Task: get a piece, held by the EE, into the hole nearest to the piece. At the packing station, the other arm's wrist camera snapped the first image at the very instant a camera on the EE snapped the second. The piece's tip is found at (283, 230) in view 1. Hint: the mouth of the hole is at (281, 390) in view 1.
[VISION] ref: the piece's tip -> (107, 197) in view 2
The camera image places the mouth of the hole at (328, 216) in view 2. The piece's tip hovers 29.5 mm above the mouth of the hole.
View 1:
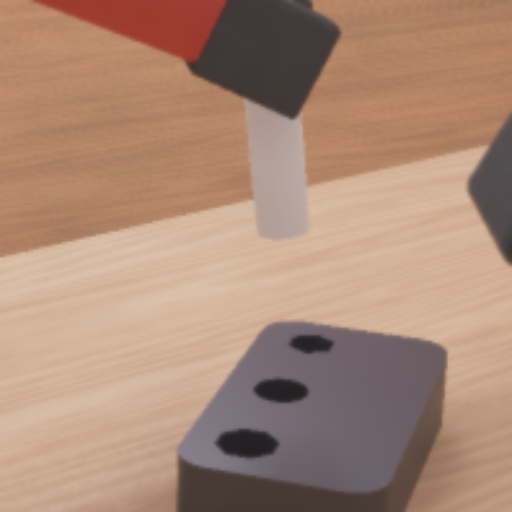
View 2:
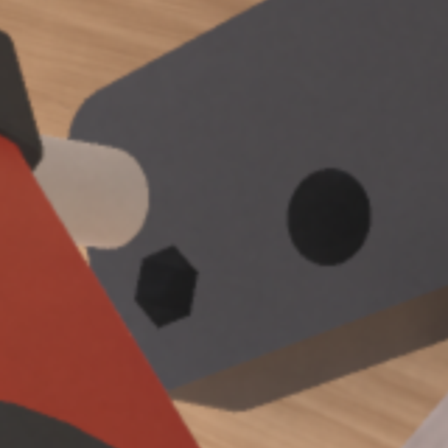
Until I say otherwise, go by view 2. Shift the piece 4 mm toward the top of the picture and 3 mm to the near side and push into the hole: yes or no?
No. Swing the piece's rear end 4° toward the top of the picture and 6° to the far side, pivoting on its tip. Then make that move, and guide it straight in.
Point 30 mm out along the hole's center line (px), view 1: (288, 237)
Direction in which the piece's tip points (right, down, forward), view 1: [0.11, 0.92, 0.38]
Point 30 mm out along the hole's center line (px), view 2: (135, 157)
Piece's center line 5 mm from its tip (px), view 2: (74, 192)
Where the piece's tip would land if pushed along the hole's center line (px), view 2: (297, 251)
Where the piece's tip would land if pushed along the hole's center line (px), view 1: (276, 378)
